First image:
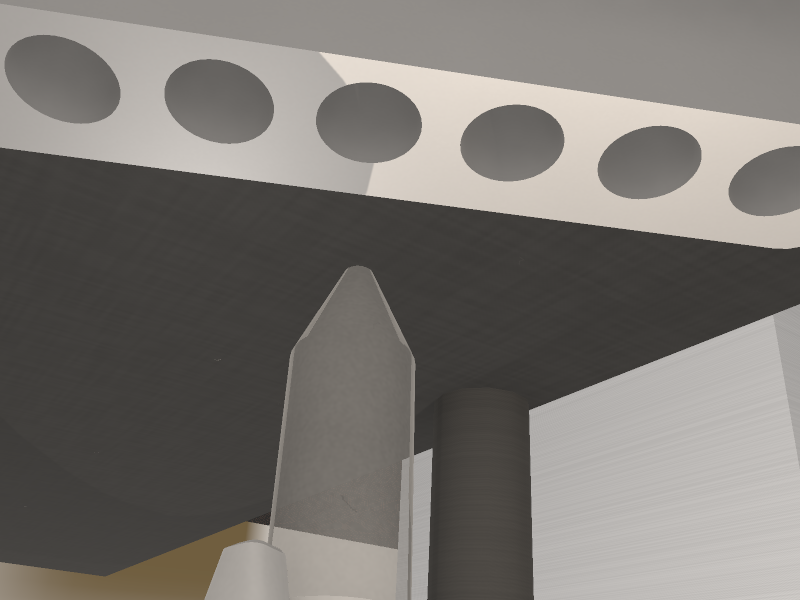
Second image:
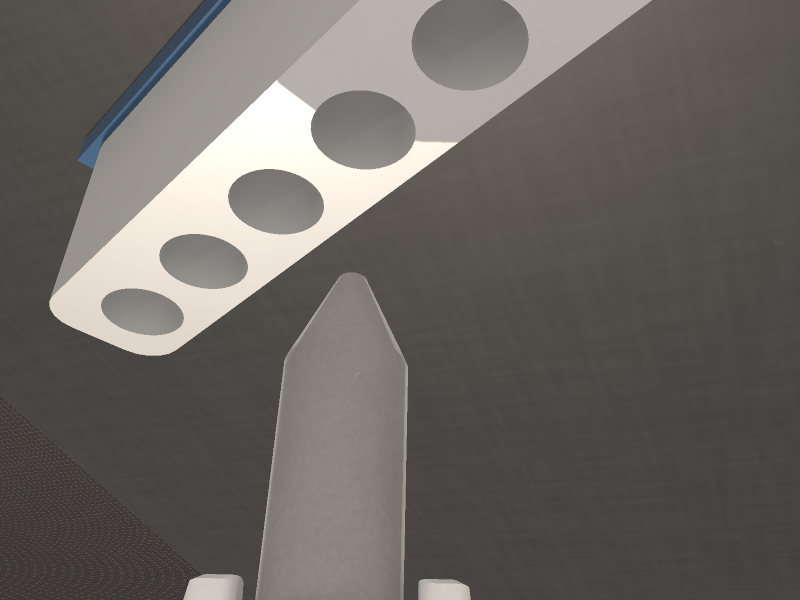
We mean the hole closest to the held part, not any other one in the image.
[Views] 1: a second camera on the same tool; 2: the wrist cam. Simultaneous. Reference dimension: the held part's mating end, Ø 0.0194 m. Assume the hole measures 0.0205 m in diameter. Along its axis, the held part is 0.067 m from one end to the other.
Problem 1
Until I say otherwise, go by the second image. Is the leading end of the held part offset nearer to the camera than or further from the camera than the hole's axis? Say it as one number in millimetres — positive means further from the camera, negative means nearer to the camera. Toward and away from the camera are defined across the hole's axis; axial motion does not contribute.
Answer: 0
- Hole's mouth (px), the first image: [369, 124]
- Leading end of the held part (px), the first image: [358, 274]
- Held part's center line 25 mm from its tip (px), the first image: [349, 405]
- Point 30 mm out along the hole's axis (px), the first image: [361, 243]
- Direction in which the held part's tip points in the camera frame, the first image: [0.02, -0.80, 0.60]
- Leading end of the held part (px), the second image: [352, 281]
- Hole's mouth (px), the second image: [363, 131]
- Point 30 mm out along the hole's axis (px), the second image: [354, 250]
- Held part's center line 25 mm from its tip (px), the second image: [343, 411]
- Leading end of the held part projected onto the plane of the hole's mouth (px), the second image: [363, 131]
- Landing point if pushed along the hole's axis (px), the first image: [368, 124]
